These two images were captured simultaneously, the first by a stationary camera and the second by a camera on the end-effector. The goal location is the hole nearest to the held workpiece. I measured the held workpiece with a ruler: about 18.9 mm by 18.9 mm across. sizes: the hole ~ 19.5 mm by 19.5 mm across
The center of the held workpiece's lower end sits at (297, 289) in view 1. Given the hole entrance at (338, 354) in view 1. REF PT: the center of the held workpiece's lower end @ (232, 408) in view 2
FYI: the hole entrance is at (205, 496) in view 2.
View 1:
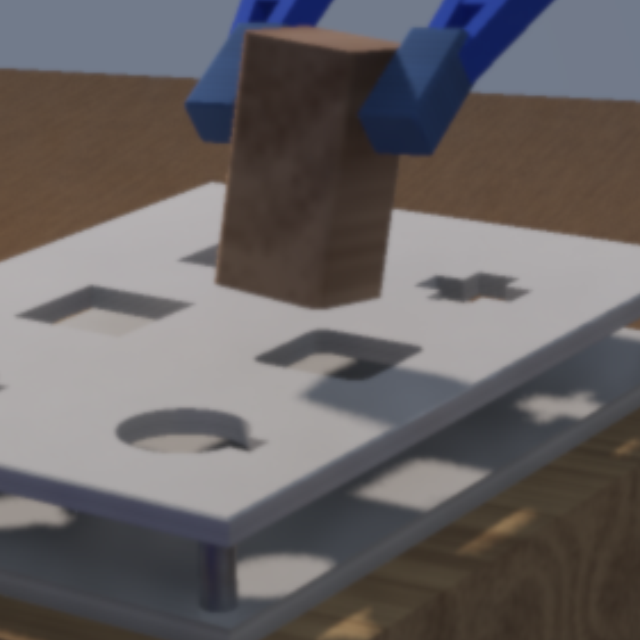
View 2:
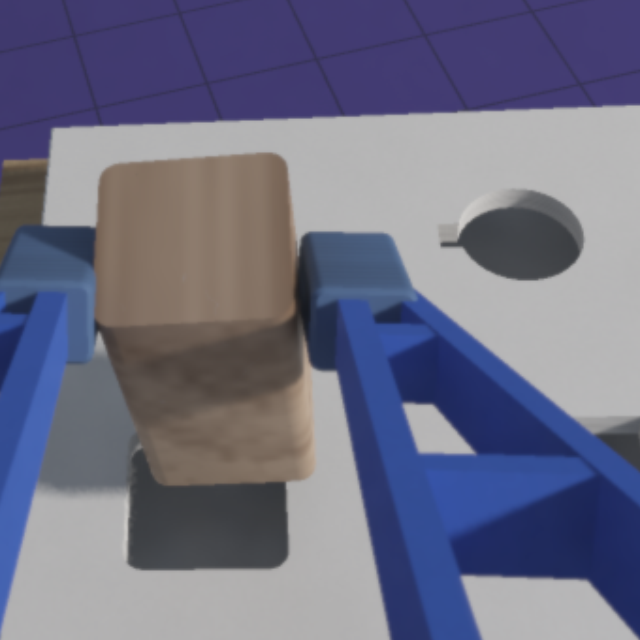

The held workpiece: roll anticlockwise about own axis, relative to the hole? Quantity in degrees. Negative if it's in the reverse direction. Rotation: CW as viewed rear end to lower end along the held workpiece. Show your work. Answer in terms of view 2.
Across its lower end, its midline runs from (152, 411) to (313, 404)
Matched to the hole, that would run from (152, 412) to (313, 403)
So it's rolled about 1° clockwise
Answer: -1
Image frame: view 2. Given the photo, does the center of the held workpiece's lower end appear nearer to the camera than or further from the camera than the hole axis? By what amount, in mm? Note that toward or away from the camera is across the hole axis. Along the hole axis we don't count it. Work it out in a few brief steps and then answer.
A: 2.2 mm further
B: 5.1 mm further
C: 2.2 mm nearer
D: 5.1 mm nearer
View 2: lower end at (232, 408), hole at (205, 496)
View 1: lower end at (297, 289), hole at (338, 354)
Let g be the gap along the axis, d the offset away from view 2's camera, and s the offset to the right in view 2
s ≈ 4.0 mm
In view 2 it looks 9.8 mm out along the axis: 0.51 g + 0.86 d - 0.02 s = 9.8
In view 1 it looks 9.4 mm out along the axis: 0.95 g - 0.27 d + 0.14 s = 9.4
Solving: g = 10.8 mm, d = 5.1 mm
Answer: B
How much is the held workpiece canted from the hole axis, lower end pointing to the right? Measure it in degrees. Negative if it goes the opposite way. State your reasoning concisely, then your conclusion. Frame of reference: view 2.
Lower end at (232, 408)
30 mm back along its center line: (201, 276)
If it were straight, that would be at (221, 242)
The difference has a component of 23.1 px to the left
At about 9.87 px/mm, that's 23.1 / 9.87 = 2.3 mm
Its rear end leans asin(2.3 / 30) = 4° that way, so its lower end points to the right
Answer: +4
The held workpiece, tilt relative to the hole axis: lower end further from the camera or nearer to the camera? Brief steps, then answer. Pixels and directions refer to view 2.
If it were straight, the held workpiece would be seen about 34° from end-on
It's seen about 27° from end-on
Its rear end leans 34 - 27 = 7° nearer to the camera, so its lower end points further from the camera
Answer: further
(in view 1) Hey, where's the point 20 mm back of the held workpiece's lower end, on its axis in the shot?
(314, 156)
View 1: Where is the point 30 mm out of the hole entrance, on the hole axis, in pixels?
(338, 157)
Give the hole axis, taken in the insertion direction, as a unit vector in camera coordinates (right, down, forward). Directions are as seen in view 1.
[0.04, 0.96, 0.26]
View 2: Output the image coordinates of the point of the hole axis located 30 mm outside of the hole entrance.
(191, 348)
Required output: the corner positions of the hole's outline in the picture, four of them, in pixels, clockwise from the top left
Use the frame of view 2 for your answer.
(128, 429), (283, 426), (289, 569), (122, 570)
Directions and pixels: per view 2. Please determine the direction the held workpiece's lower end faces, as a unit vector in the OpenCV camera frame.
[0.17, 0.56, 0.81]
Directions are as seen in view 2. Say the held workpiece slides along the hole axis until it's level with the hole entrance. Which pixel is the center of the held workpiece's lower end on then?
(235, 457)
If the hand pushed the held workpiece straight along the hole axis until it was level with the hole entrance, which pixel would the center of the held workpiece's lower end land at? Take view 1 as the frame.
(298, 359)
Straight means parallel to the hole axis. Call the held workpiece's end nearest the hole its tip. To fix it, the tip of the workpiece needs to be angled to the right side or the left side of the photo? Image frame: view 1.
It needs to be angled to the right side.
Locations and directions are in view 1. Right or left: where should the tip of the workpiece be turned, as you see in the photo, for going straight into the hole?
right
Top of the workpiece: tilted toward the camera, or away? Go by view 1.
Away
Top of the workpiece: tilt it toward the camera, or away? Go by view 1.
Toward
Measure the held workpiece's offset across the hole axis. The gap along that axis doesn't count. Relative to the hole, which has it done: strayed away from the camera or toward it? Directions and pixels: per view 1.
toward
